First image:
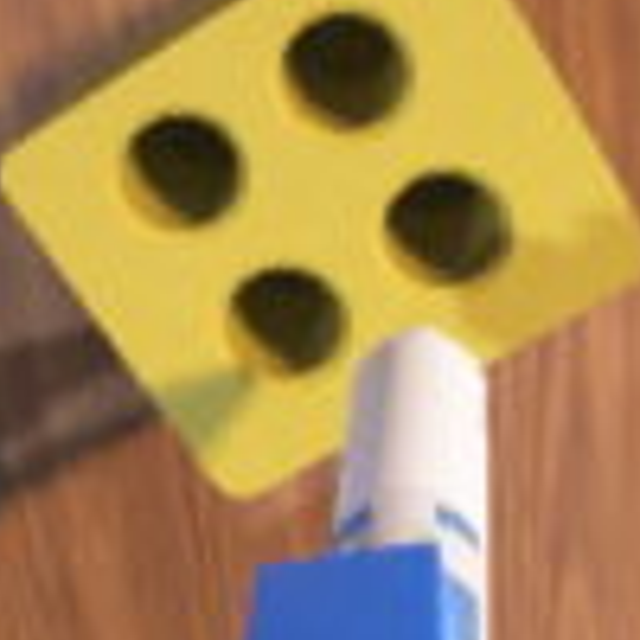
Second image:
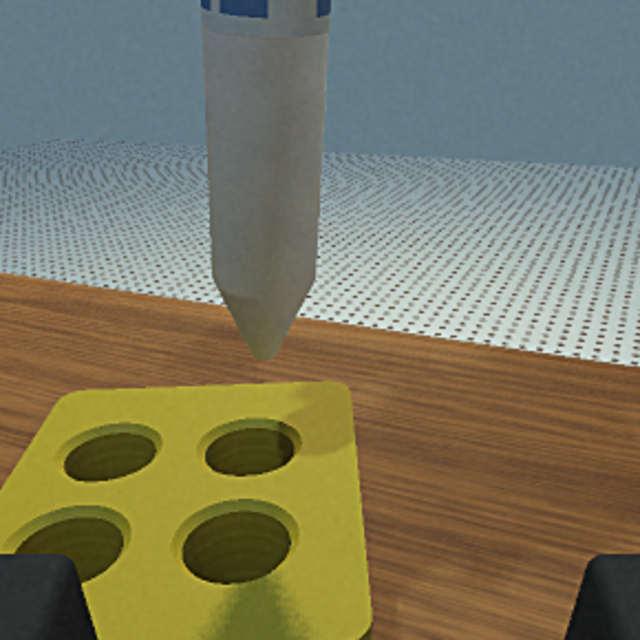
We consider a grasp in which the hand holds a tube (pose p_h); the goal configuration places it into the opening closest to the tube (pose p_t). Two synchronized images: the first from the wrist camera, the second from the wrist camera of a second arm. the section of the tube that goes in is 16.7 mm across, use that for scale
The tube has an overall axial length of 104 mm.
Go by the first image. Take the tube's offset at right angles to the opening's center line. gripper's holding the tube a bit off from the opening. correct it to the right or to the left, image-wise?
to the right
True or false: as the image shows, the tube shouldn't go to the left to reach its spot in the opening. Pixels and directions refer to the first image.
True
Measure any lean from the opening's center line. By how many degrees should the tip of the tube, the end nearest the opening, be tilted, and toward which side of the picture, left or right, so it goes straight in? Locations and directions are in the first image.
4° to the left
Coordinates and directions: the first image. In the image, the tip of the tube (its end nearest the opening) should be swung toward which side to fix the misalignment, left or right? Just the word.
left
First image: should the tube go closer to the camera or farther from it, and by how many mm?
closer to the camera, 7.7 mm
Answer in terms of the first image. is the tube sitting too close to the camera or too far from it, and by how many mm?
too far from the camera, 7.7 mm
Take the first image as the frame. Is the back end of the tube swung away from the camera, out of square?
Yes
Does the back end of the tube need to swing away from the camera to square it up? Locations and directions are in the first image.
No
